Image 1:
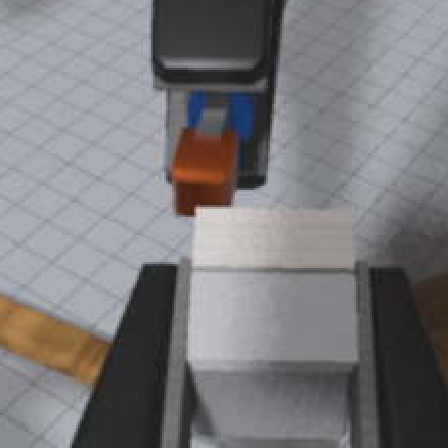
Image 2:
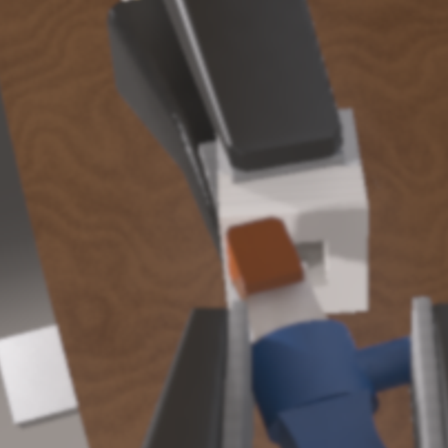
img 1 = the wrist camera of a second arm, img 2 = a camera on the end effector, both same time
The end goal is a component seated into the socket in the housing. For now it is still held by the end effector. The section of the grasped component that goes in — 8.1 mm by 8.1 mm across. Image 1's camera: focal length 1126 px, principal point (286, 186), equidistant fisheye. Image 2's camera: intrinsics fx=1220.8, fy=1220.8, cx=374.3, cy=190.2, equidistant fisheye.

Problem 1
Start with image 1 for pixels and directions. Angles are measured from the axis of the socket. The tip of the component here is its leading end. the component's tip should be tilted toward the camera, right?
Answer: no
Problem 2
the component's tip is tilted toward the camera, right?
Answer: yes
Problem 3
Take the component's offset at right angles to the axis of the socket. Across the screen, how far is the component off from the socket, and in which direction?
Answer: 10.8 mm to the left
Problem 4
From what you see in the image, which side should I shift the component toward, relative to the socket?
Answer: The right
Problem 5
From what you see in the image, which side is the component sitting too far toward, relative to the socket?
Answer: The left
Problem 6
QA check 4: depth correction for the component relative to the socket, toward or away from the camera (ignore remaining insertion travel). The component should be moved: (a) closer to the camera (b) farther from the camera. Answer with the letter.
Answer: b
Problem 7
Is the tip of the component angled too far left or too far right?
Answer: Too far left
